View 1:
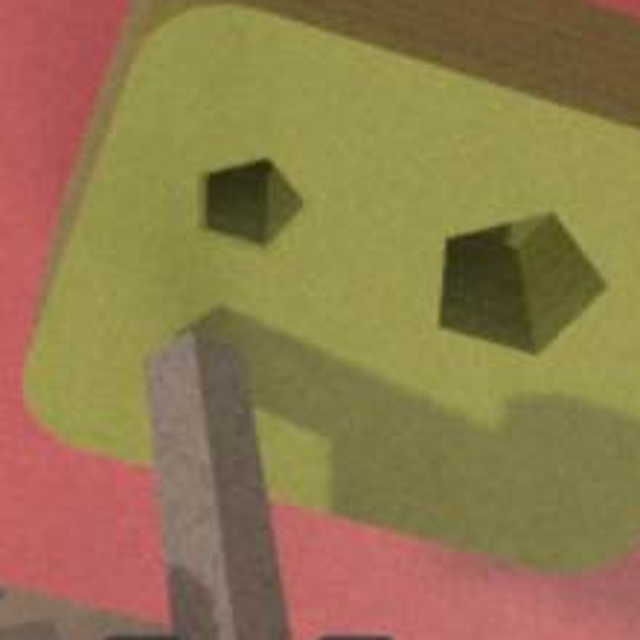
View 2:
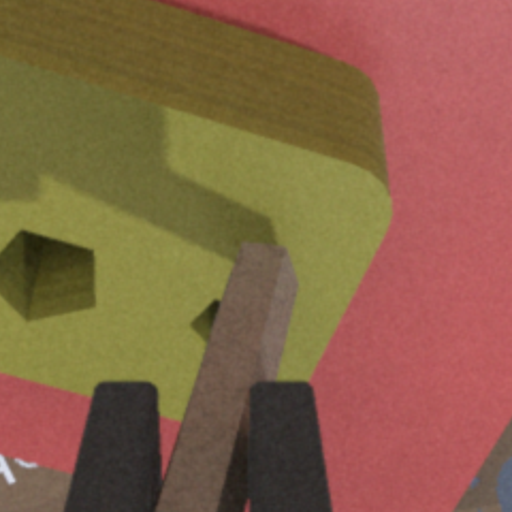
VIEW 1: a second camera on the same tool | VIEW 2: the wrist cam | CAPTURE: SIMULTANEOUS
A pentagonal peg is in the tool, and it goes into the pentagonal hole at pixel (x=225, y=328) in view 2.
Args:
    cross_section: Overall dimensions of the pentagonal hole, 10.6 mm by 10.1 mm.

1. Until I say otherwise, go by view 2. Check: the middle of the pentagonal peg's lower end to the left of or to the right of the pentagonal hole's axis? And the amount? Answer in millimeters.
right, 5.4 mm

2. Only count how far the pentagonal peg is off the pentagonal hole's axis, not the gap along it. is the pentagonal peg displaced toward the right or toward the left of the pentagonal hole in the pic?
toward the right
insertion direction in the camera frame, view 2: [0.01, -0.47, 0.88]
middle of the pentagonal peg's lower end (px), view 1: (193, 366)

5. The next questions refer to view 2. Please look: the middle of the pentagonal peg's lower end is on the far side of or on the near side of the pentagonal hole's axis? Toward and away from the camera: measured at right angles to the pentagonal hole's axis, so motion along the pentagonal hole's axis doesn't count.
near side

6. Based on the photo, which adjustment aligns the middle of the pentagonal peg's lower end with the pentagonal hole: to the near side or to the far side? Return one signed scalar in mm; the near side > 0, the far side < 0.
-16.2
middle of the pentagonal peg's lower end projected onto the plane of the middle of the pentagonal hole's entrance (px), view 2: (264, 246)

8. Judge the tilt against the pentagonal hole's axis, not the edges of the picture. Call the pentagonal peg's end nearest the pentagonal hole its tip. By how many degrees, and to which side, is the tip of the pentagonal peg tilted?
9° to the right

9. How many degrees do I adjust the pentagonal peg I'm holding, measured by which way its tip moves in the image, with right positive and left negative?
-9°
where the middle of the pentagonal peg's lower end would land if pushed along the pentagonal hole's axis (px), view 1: (196, 335)
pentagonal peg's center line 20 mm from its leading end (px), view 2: (239, 355)
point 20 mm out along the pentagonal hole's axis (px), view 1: (244, 330)

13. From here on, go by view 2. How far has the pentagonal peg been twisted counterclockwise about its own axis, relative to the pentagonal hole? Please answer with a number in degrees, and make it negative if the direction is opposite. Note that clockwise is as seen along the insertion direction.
20

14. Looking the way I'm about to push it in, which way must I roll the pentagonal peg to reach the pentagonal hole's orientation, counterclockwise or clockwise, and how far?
Clockwise, 20°.
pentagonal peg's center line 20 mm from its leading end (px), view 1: (215, 526)
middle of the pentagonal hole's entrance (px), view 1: (249, 206)
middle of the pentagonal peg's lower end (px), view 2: (263, 270)

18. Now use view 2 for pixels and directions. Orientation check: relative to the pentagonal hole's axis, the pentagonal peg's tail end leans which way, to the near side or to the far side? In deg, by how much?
near side, 8°
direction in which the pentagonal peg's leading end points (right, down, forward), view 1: [-0.16, -0.60, 0.78]

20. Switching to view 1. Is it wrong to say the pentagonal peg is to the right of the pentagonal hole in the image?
Yes

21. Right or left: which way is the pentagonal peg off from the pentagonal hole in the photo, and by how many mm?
Left, 4.6 mm
